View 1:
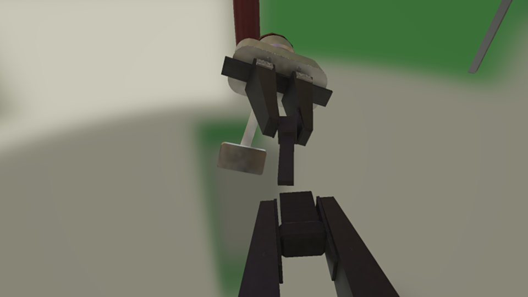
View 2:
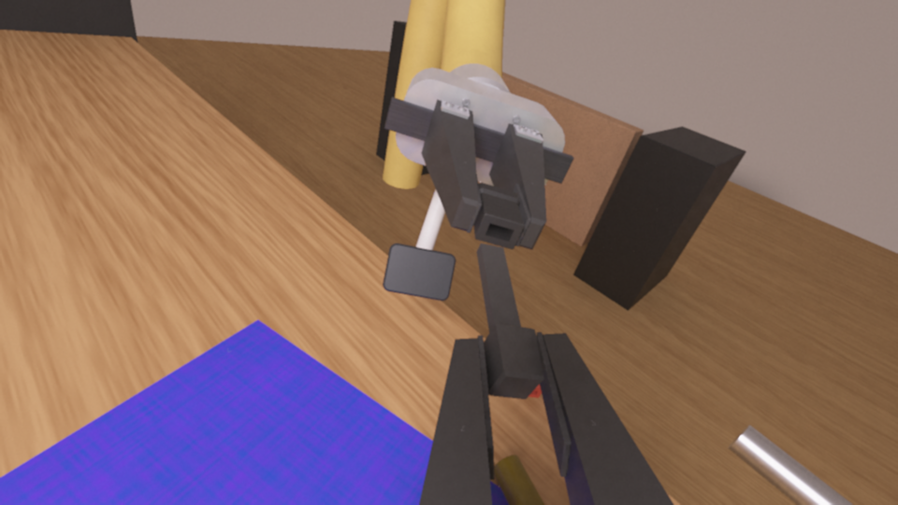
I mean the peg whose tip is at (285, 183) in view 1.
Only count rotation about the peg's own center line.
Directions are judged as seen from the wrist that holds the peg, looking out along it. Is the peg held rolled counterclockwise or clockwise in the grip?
clockwise
